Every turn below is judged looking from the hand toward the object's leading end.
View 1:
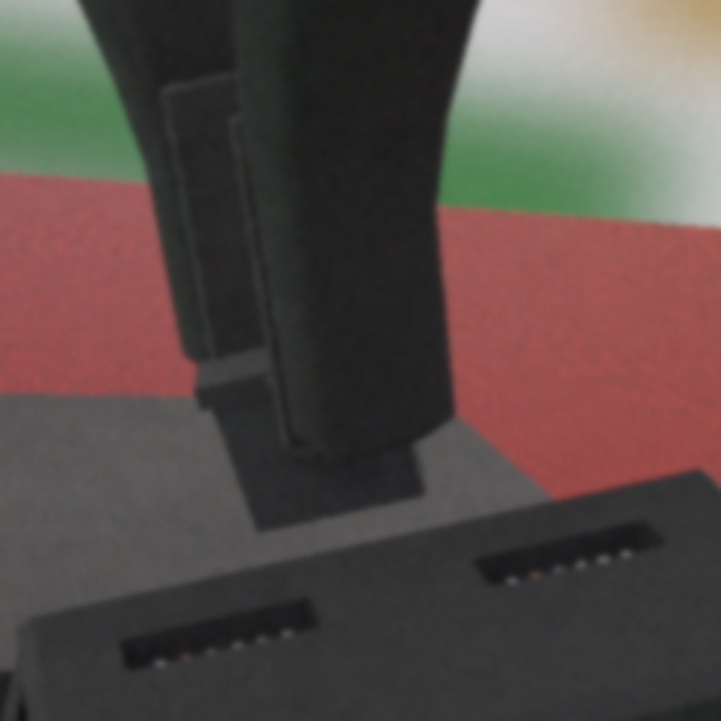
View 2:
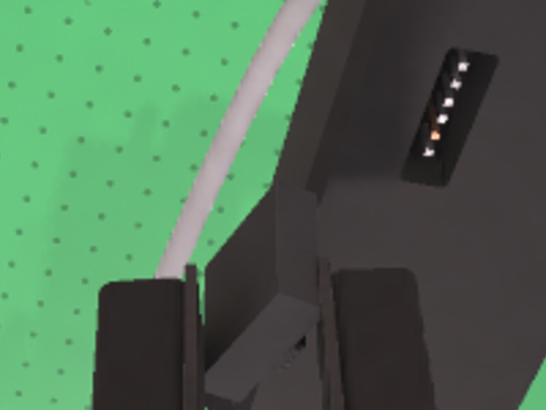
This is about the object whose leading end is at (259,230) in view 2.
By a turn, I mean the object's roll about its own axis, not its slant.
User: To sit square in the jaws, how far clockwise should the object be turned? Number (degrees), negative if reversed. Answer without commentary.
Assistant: -30

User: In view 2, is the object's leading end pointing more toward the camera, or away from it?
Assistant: away

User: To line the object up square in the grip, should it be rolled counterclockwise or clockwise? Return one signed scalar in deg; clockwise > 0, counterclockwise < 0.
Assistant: -30
